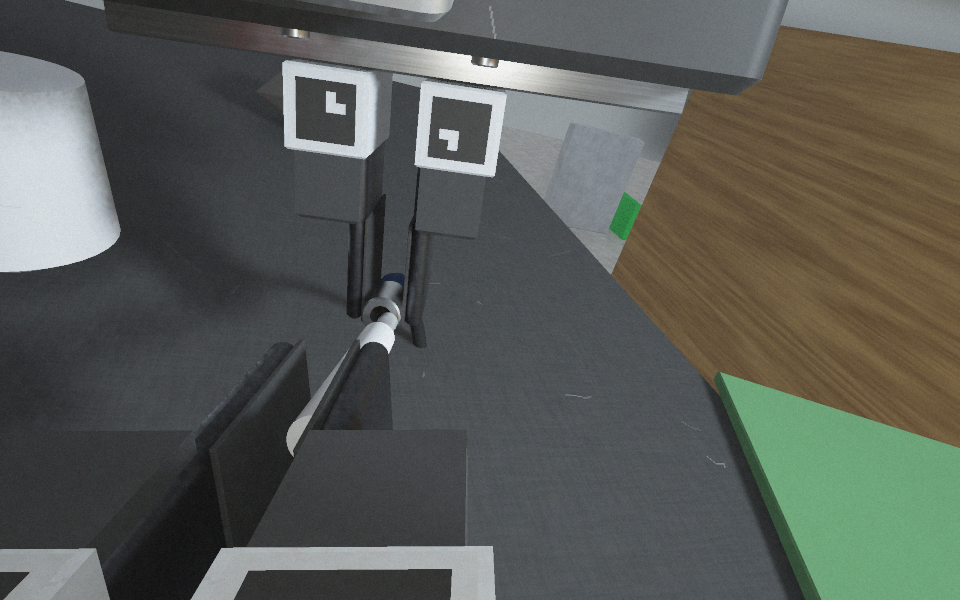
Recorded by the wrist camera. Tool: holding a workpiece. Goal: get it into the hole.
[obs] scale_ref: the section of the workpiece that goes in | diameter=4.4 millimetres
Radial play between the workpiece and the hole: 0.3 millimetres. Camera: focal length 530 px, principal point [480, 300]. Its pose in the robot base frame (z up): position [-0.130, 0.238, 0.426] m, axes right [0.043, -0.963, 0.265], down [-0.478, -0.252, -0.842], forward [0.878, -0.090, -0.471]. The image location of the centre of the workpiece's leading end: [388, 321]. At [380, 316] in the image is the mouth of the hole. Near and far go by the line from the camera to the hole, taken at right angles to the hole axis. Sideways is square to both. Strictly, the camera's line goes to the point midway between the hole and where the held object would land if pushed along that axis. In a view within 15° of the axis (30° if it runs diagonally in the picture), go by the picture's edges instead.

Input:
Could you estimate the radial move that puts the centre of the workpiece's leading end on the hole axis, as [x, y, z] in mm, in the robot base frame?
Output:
[0.1, 2.1, 0.4]
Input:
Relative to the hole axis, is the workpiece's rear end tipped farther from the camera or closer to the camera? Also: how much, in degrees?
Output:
5° closer
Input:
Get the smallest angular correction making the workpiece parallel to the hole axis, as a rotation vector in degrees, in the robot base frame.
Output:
[0, -5, 1]
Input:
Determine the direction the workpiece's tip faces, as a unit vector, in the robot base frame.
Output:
[0.96, -0.02, -0.29]
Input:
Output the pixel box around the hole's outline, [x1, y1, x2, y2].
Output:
[370, 306, 391, 326]
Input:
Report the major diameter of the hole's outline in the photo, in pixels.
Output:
21
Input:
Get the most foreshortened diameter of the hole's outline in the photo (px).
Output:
20
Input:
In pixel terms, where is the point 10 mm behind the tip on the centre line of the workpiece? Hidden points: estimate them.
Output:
[381, 332]
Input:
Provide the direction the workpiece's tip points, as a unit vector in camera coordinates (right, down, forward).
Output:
[-0.02, -0.21, 0.98]
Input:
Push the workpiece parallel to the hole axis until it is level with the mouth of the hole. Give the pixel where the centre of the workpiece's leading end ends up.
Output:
[389, 319]
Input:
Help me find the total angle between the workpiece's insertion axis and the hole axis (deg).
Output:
5
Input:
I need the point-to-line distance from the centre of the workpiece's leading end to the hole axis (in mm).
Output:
2.1
